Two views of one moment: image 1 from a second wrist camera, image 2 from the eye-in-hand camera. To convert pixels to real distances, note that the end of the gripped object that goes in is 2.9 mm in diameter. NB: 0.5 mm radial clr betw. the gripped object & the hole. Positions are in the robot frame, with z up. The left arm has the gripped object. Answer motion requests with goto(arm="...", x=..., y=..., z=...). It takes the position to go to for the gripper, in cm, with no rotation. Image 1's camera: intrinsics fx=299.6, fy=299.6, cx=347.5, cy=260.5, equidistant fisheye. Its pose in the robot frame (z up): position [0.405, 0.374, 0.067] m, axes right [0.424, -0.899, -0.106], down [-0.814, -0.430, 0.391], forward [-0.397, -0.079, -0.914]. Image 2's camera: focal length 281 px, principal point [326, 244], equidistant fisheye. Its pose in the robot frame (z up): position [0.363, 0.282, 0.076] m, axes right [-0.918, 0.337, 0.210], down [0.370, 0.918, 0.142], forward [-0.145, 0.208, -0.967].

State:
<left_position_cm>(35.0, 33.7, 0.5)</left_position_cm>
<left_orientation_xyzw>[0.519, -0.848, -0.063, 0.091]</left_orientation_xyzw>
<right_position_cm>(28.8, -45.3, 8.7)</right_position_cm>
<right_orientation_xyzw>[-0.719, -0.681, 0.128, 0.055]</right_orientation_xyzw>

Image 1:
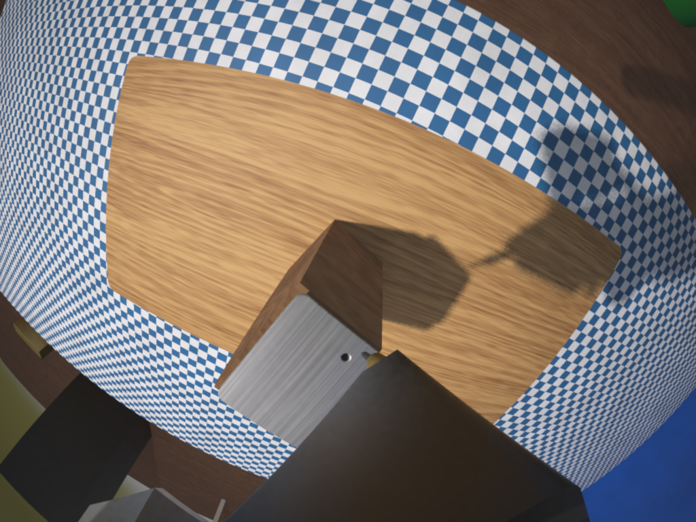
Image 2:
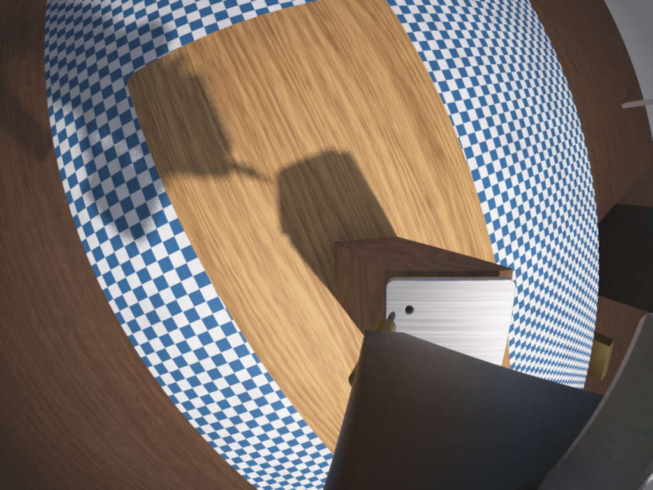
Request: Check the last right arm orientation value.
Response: [-0.719, -0.681, 0.128, 0.055]
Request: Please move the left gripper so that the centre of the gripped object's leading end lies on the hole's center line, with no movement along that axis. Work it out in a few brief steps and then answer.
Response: Now at (35.0, 33.7, 0.5)
Move by (-0.5, 0.3, 0.3)
x: 35.0 - 0.5 = 34.5
y: 33.7 + 0.3 = 34.0
z: 0.5 + 0.3 = 0.8
So: goto(arm="left", x=34.5, y=34.0, z=0.8)
